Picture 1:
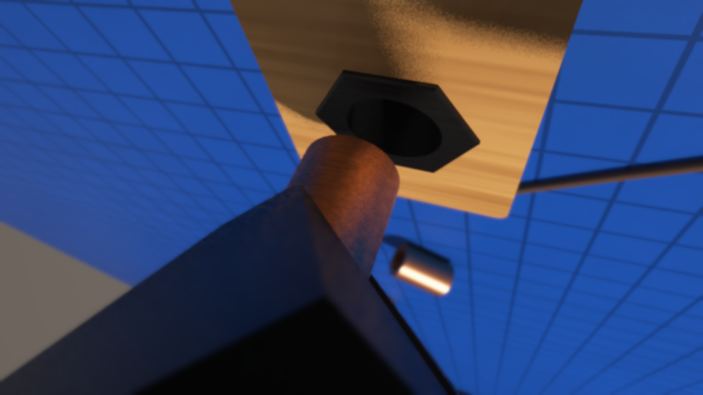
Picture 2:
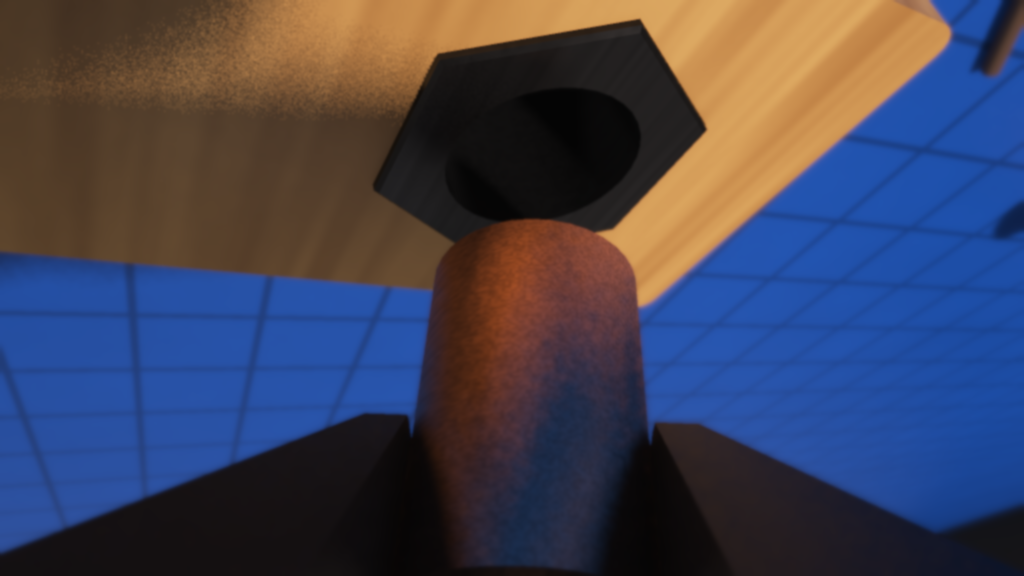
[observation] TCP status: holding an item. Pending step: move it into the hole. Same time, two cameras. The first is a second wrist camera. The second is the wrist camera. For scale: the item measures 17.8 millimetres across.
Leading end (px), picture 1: (350, 173)
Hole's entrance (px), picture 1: (393, 130)
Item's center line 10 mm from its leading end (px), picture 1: (332, 215)
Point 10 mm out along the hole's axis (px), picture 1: (377, 176)
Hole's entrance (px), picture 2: (543, 163)
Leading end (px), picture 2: (534, 290)
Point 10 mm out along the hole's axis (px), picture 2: (568, 251)
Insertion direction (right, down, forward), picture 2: [-0.19, -0.85, 0.50]
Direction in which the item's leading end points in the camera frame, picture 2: [0.04, -0.77, 0.64]
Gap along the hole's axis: 11 mm
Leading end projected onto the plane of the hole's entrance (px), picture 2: (510, 191)
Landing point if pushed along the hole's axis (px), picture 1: (369, 122)

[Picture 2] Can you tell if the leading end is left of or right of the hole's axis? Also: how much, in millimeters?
Left, 4 mm

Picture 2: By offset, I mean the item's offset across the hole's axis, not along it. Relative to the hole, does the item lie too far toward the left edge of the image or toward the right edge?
It lies too far toward the left edge.

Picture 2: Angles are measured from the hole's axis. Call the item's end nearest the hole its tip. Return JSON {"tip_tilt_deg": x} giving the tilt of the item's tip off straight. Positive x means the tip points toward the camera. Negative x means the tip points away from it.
{"tip_tilt_deg": -12}

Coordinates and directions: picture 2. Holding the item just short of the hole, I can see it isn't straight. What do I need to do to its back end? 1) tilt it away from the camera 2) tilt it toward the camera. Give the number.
1

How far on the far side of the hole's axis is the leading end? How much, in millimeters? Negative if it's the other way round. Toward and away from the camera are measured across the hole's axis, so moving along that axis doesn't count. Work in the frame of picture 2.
3

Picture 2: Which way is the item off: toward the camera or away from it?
Away from the camera, 3 mm.

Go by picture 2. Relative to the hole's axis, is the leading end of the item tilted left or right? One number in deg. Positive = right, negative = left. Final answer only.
12

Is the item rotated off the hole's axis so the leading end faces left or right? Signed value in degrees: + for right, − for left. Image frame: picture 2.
12
